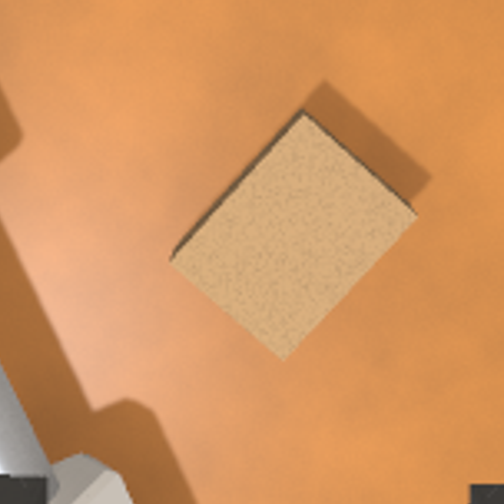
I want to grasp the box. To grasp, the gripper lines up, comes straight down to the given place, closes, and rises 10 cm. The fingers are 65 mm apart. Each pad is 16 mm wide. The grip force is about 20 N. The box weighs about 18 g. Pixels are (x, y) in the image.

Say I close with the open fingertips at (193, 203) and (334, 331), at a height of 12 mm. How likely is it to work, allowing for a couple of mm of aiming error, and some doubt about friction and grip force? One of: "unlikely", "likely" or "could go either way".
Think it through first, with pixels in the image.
Way in: clear.
The fingers overlap it by 10 mm from their tips.
Width at the pads: 49 mm
Once gripped, the pads press on it head-on.
Weight: about 18 g
Center of mass: (292, 232), 15 mm horizontally from the middle of where it's gripped
The pads can hold that.
Answer: likely
